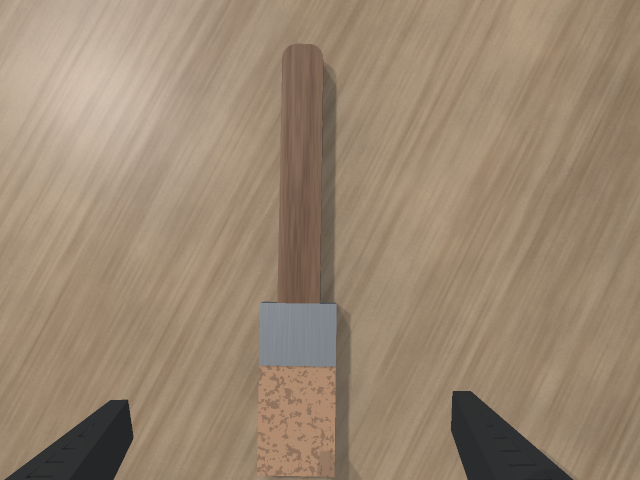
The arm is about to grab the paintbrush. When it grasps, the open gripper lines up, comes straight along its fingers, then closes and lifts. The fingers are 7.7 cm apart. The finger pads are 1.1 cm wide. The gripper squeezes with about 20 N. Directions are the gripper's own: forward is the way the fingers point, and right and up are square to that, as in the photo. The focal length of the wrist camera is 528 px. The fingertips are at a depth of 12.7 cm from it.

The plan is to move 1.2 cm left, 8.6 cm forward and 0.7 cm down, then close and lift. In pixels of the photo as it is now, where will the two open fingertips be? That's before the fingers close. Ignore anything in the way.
(179, 308) and (371, 302)

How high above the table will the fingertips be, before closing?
2.4 cm

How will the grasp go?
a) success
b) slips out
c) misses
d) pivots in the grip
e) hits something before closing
c
